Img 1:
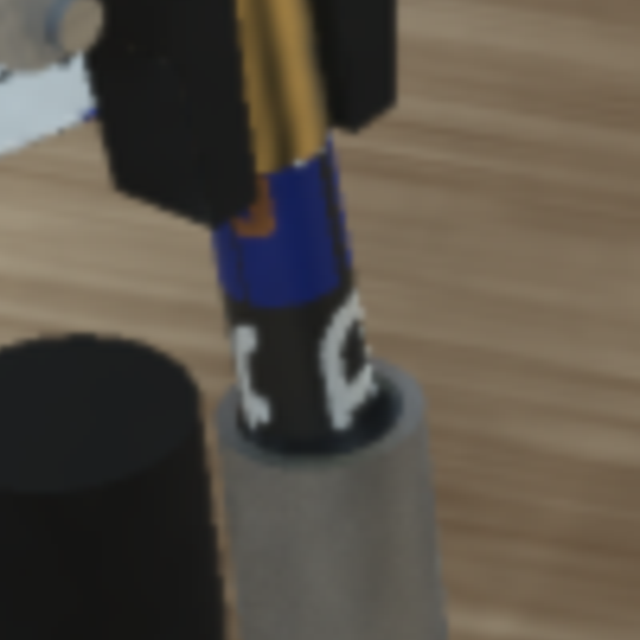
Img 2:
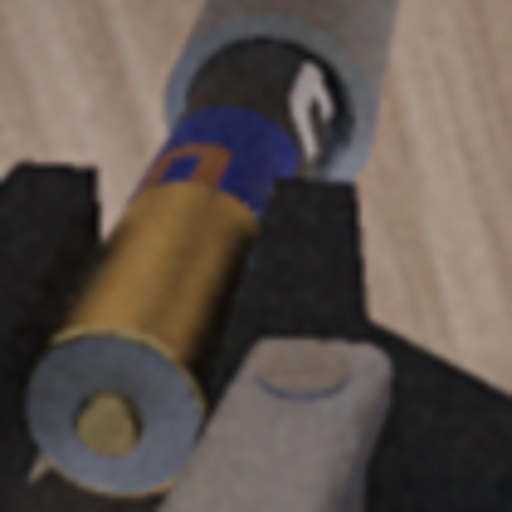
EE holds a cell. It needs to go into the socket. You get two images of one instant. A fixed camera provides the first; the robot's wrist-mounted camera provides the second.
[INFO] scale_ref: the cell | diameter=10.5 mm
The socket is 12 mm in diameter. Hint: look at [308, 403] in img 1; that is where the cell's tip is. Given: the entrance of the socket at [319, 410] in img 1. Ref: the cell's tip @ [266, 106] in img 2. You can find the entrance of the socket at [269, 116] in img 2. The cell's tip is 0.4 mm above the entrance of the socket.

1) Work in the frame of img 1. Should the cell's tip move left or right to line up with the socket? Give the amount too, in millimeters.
Right, 0.9 mm

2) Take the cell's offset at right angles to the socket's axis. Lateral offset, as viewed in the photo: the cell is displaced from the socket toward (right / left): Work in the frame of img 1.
Left

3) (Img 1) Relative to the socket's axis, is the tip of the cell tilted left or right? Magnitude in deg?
Right, 3°

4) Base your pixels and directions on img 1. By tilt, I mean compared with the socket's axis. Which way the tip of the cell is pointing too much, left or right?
It points too much to the right.
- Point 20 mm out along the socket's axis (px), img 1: [296, 197]
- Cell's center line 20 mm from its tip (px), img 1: [272, 195]
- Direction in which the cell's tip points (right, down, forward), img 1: [0.06, 0.78, 0.62]
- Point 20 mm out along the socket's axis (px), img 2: [229, 237]
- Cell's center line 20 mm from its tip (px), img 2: [210, 220]
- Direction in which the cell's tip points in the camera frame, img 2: [0.11, -0.42, 0.90]
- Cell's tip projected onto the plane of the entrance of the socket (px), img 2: [267, 104]
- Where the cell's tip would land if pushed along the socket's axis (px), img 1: [308, 407]
